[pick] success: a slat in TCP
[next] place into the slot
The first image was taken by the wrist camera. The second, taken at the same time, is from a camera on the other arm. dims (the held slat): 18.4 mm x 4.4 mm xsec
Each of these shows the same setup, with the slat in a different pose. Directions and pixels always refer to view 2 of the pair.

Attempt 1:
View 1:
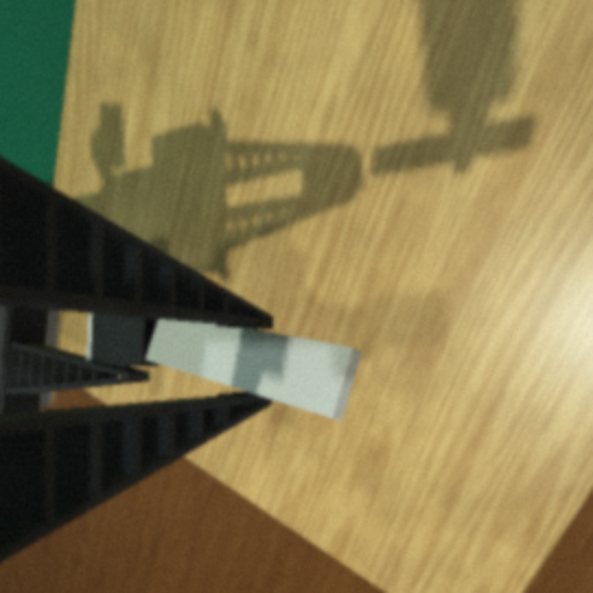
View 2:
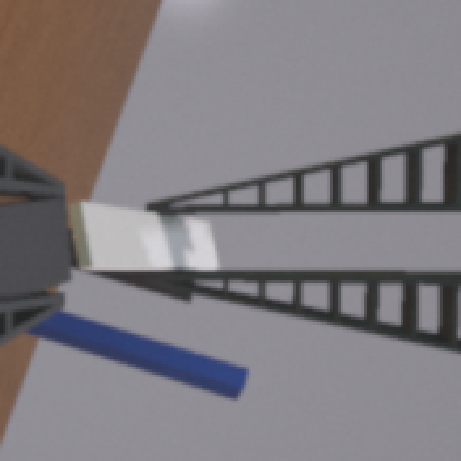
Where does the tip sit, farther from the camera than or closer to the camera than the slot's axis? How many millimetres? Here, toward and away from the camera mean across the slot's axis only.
2.3 mm closer
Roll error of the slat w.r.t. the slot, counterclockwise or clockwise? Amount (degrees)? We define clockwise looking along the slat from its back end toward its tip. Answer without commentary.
13° clockwise
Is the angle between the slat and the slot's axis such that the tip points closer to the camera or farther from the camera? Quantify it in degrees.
1° farther
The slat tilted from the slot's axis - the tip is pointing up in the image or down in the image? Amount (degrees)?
9° up
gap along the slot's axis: 8.6 mm

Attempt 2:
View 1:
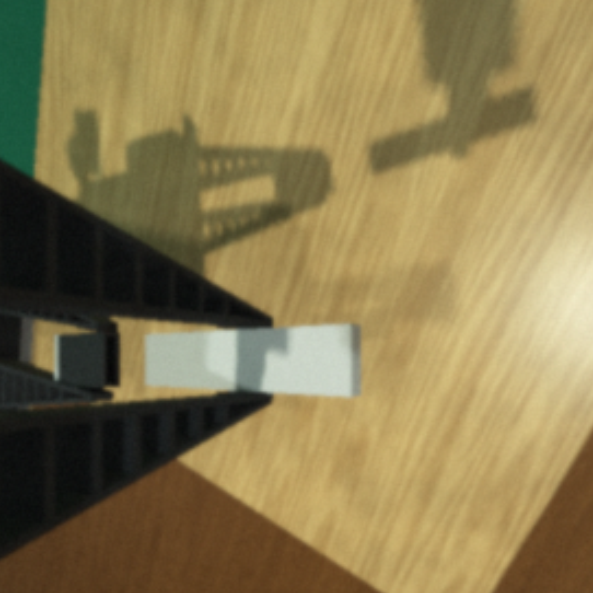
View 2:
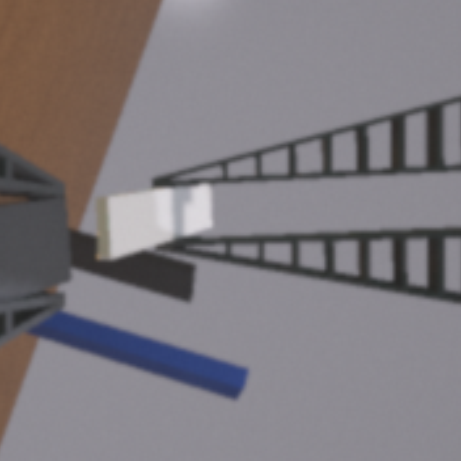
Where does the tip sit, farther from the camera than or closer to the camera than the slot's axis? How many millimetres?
0.0 mm
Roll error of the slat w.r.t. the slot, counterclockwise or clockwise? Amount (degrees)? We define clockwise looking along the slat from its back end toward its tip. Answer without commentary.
0°
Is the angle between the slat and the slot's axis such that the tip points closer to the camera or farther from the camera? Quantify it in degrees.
0°
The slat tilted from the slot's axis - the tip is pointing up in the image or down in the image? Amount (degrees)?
0°
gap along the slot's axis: 27.4 mm
